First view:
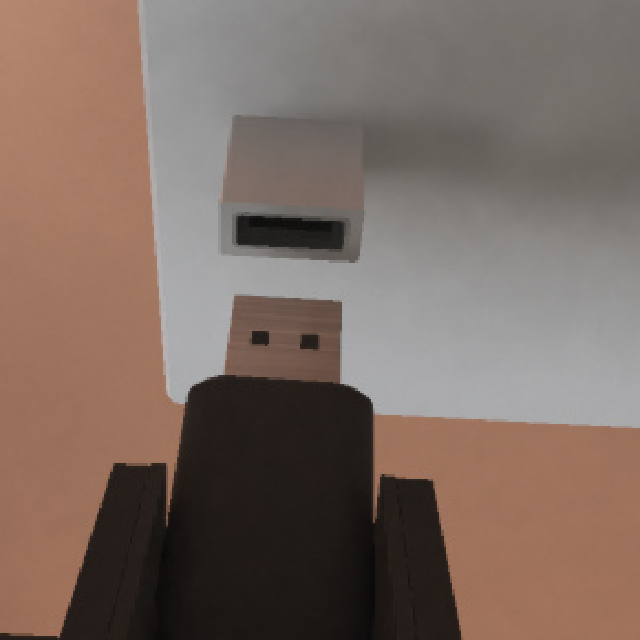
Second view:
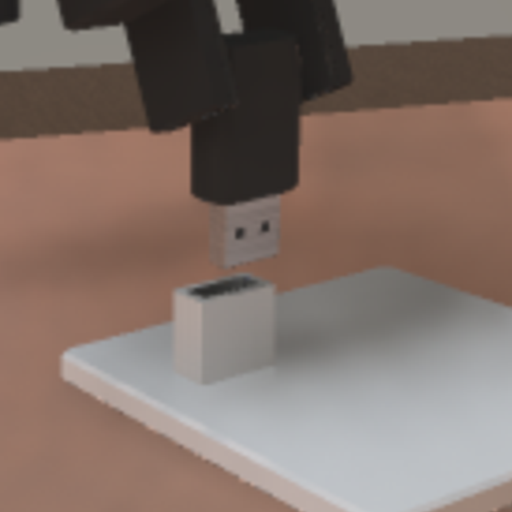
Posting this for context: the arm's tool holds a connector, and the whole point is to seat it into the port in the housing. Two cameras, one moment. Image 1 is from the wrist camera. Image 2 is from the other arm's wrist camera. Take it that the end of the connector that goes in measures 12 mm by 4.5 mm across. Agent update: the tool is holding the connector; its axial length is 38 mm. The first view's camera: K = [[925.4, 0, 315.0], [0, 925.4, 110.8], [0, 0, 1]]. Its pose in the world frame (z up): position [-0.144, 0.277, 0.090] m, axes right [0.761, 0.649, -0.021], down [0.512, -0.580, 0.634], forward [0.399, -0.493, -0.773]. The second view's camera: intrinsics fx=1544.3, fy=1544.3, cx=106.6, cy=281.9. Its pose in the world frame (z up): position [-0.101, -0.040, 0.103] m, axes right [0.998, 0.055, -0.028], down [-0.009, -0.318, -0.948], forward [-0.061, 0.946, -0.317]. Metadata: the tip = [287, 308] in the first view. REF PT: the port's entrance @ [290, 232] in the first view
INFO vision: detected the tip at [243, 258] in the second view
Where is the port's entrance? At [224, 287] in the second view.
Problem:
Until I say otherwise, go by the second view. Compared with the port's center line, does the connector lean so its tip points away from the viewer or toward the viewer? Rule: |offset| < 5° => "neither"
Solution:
neither

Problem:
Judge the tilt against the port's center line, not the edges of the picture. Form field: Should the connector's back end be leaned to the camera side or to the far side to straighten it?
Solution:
The back end should be leaned 2.4° to the far side.

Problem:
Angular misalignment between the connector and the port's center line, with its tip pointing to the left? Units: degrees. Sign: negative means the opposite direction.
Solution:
0.7

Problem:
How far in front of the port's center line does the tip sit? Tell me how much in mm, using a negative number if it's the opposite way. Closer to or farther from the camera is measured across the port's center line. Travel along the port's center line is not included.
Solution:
4.1

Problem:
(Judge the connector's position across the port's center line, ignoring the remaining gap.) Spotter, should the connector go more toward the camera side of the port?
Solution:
No

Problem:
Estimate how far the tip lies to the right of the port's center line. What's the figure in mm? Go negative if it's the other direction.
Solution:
3.4

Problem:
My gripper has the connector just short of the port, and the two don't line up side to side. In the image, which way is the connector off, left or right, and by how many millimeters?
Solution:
Right, 3.4 mm

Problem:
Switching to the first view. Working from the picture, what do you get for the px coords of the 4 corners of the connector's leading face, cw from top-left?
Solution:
[234, 292], [342, 299], [339, 324], [234, 316]

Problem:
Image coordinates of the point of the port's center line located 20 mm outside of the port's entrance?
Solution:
[282, 384]

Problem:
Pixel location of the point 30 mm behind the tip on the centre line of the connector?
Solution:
[266, 589]

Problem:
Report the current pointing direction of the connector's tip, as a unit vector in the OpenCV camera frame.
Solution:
[0.04, -0.66, 0.75]

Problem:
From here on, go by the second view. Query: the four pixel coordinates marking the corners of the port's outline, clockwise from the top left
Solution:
[187, 290], [243, 276], [260, 283], [204, 298]

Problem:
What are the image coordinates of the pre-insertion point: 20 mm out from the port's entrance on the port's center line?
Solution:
[223, 175]

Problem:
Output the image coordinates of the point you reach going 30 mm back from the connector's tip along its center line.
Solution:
[246, 85]

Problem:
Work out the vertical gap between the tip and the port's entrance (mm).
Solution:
6.5 mm

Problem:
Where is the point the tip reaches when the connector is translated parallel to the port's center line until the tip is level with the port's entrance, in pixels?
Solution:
[243, 294]

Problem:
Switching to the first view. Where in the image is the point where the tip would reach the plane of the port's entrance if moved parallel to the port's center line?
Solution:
[289, 264]

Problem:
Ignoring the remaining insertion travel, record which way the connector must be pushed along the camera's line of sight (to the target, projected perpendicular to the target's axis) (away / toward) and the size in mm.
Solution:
Toward, 5.3 mm

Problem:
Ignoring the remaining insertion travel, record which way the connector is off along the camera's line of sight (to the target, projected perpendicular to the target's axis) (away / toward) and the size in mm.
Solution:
Away, 5.3 mm
